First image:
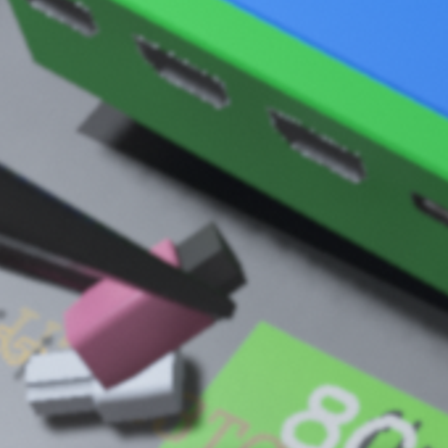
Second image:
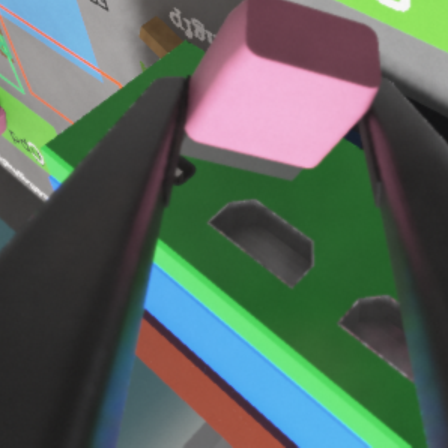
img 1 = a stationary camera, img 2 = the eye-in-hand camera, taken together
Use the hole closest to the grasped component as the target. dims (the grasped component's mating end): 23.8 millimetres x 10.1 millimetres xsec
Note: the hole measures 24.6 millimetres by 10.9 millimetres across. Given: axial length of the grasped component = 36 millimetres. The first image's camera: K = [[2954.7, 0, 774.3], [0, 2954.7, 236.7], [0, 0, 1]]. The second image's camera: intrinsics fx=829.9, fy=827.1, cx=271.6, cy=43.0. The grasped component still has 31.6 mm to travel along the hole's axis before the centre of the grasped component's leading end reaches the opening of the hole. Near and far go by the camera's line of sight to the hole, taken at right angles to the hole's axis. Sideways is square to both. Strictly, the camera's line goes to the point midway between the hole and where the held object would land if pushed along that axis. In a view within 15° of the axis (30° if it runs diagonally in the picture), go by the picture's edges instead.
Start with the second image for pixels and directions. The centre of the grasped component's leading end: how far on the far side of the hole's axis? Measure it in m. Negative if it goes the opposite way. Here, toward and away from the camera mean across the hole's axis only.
0.001
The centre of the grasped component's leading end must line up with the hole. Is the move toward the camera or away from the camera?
toward
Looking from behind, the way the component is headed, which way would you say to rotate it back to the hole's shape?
Clockwise.
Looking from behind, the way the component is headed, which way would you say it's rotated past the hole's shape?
Counterclockwise.
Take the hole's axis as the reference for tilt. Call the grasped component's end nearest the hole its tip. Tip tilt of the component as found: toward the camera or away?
As found, the tip is tilted 11° away from the camera.
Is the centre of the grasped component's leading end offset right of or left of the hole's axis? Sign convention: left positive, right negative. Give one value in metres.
0.004
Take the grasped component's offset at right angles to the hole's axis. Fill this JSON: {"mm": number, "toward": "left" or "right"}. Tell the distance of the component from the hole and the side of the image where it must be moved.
{"mm": 4, "toward": "right"}
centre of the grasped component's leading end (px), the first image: (231,253)
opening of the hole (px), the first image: (318,148)
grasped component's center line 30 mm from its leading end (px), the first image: (107,336)
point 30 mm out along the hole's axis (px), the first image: (227,248)
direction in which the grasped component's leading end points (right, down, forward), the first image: [0.82, -0.56, 0.08]
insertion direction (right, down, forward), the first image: [0.55, -0.70, 0.45]
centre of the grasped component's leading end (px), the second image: (235,145)
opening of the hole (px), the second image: (266,236)
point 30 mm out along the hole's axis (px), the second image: (256,150)
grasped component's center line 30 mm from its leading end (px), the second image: (300,58)
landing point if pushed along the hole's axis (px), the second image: (248,236)
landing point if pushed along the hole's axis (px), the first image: (327,147)
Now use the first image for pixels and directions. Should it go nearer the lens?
No
